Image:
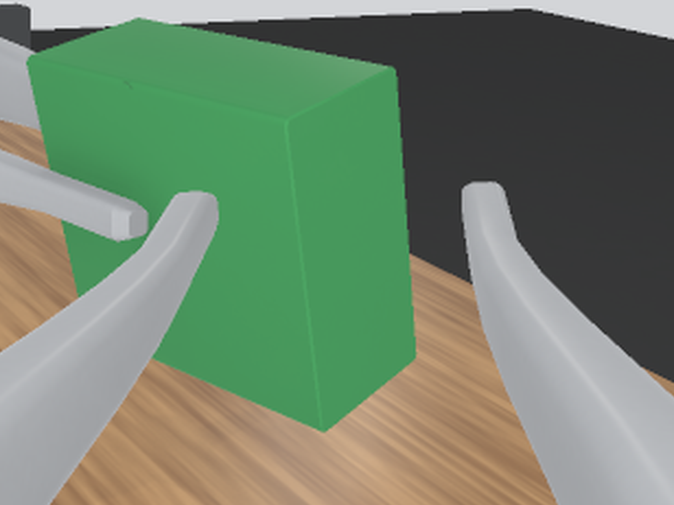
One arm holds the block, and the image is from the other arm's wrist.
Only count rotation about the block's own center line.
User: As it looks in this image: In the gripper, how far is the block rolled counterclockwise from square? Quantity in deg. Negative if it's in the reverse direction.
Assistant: 11

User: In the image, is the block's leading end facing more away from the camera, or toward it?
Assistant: Toward
